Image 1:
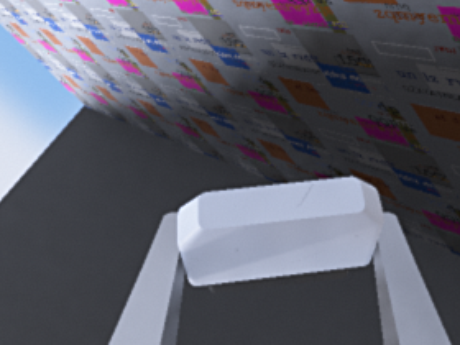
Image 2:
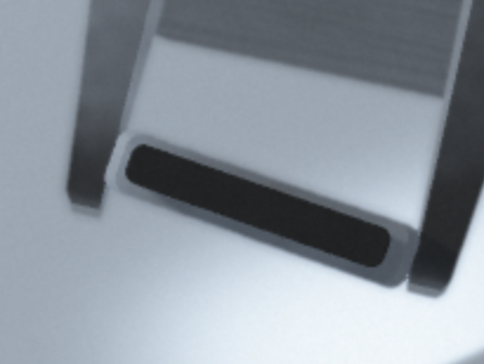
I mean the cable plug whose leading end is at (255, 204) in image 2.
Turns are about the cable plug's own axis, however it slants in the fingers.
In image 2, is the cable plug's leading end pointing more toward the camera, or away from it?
toward

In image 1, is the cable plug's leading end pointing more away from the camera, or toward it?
away

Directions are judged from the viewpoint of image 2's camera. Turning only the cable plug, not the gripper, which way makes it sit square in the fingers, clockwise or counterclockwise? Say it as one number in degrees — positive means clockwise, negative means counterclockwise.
-6.5

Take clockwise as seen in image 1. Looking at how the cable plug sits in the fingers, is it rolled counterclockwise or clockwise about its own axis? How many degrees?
6.5 degrees counterclockwise
